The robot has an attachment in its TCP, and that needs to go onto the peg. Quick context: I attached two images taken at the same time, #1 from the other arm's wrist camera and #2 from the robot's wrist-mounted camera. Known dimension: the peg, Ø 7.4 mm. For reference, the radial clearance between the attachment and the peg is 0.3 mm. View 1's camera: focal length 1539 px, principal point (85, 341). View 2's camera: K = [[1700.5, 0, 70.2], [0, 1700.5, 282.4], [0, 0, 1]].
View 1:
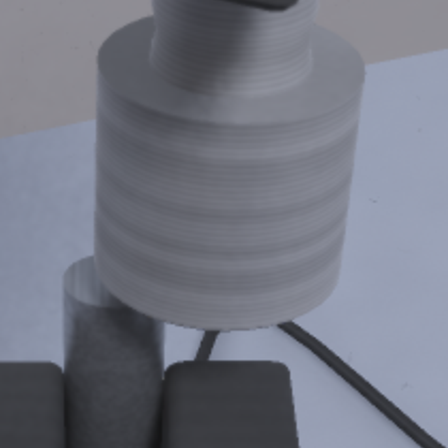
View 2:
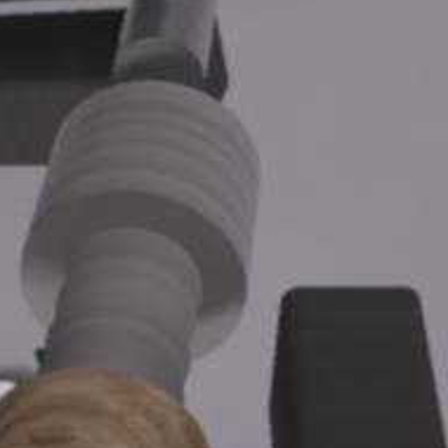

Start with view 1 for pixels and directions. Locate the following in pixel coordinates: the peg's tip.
(114, 279)
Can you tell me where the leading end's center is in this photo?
(216, 263)
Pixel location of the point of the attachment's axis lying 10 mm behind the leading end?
(225, 135)
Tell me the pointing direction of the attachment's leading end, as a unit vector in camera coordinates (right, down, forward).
[-0.01, 0.81, 0.58]
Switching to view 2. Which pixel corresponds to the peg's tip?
(158, 78)
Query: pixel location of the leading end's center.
(156, 168)
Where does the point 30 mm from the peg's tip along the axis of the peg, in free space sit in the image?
(114, 308)
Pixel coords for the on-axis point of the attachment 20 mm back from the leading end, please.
(123, 323)
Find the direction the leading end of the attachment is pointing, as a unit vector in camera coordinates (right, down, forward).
[0.16, -0.61, 0.78]
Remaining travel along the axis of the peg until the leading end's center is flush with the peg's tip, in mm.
2.2 mm
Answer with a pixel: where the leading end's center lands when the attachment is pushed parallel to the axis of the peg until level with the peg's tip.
(158, 154)
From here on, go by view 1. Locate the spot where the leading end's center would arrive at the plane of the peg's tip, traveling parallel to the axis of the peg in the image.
(214, 289)
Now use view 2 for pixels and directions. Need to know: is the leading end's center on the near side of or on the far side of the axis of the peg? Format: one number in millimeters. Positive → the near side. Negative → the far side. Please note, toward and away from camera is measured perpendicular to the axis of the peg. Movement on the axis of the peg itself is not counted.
-7.1
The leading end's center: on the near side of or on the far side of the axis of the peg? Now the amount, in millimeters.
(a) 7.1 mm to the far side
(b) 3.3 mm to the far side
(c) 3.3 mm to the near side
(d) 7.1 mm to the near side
a
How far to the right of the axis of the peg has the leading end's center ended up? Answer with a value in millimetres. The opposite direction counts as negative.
+1.1
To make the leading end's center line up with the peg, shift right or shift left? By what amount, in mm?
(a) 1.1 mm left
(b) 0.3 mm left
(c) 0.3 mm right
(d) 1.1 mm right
a
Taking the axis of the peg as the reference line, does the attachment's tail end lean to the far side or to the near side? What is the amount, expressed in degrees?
far side, 1 degree
